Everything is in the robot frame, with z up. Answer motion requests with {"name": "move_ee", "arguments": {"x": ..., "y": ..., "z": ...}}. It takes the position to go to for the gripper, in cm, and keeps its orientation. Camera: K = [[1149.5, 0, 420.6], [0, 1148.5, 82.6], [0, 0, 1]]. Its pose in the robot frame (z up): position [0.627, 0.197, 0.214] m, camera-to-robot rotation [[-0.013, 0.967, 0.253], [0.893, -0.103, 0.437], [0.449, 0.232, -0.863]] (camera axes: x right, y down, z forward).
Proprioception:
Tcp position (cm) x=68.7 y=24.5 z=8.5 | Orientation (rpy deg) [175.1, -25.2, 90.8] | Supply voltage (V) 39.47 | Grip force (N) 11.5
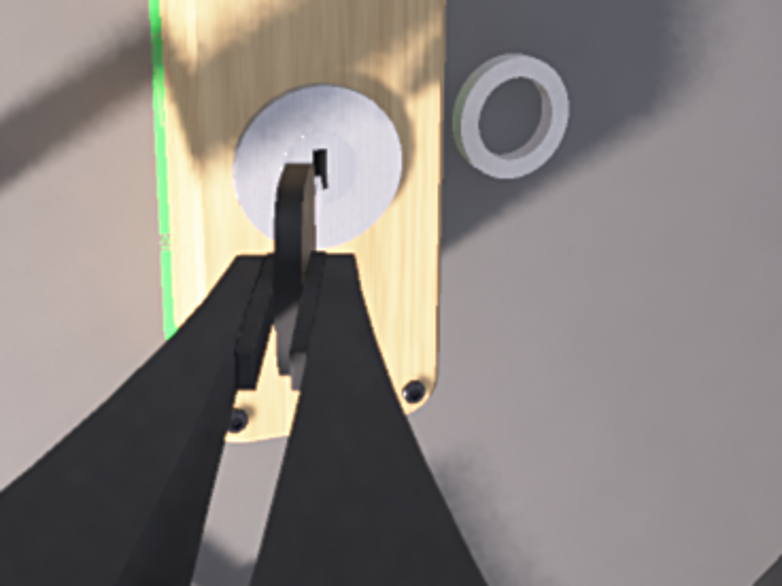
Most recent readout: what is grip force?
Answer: 11.5 N

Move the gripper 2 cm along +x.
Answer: {"name": "move_ee", "arguments": {"x": 70.7, "y": 24.5, "z": 8.5}}

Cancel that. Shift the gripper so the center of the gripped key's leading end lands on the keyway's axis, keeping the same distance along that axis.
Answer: {"name": "move_ee", "arguments": {"x": 68.7, "y": 24.9, "z": 8.5}}
